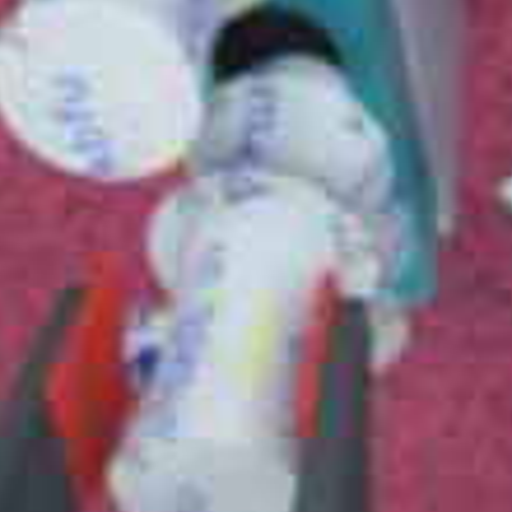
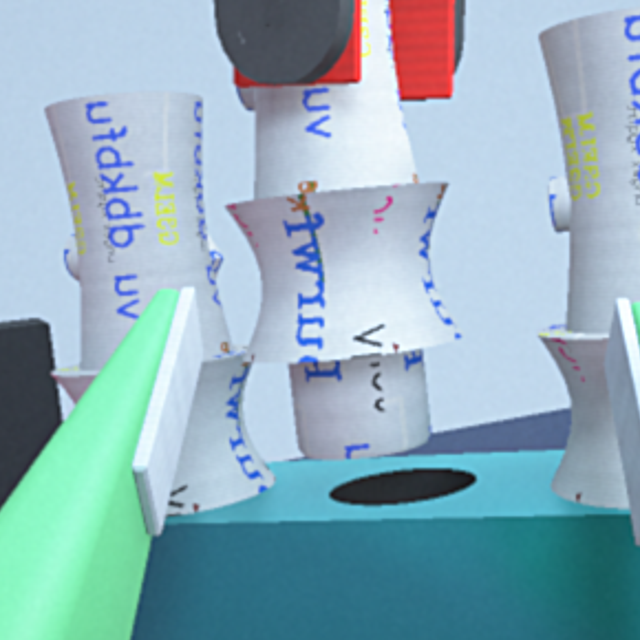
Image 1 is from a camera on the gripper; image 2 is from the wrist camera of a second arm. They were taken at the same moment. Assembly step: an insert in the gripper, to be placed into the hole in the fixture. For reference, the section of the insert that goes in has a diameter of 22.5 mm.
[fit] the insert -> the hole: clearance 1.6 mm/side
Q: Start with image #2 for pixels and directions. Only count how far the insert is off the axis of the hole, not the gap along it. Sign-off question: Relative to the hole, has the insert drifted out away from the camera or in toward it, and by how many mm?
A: In toward the camera, 3.3 mm
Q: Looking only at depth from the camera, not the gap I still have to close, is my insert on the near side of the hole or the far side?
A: It's on the near side.
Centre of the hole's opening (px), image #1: (275, 64)
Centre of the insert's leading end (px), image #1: (299, 104)
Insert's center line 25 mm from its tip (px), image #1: (278, 192)
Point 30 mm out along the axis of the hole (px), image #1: (247, 163)
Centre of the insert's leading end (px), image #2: (365, 444)
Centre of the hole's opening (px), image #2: (403, 485)
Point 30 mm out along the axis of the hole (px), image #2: (384, 311)
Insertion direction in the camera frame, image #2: [0.10, 0.99, 0.09]
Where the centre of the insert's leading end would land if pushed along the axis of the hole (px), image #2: (371, 493)
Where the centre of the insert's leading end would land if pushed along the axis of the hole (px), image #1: (306, 78)
